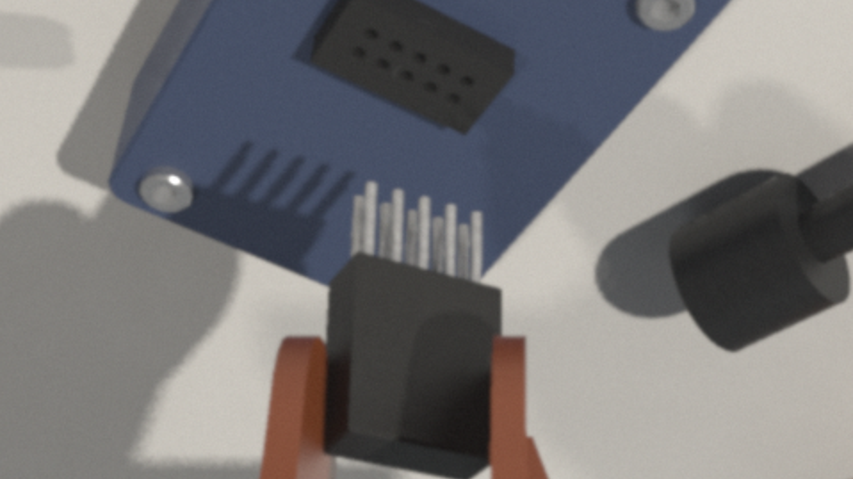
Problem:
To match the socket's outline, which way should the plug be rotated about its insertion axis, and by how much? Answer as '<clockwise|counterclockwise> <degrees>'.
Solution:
clockwise 3.0

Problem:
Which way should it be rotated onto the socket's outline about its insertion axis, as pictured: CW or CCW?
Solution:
CW

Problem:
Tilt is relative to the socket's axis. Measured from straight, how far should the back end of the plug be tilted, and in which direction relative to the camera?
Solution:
13.6°, toward the camera

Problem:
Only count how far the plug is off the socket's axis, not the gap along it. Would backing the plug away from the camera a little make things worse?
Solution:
Yes

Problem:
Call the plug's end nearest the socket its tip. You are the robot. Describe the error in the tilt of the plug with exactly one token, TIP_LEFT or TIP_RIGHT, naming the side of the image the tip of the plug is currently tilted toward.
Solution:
TIP_LEFT

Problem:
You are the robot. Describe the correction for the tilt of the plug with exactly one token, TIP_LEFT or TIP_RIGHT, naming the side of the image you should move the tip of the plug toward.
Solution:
TIP_RIGHT

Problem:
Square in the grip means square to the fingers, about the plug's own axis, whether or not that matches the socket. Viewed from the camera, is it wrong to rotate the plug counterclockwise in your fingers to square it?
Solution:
No

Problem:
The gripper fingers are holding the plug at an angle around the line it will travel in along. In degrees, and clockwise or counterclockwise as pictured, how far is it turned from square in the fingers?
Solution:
28.8 degrees, clockwise

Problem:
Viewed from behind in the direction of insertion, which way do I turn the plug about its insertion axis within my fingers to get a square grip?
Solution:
Anticlockwise

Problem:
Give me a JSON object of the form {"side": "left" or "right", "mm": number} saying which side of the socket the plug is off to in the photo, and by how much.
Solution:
{"side": "right", "mm": 1.8}
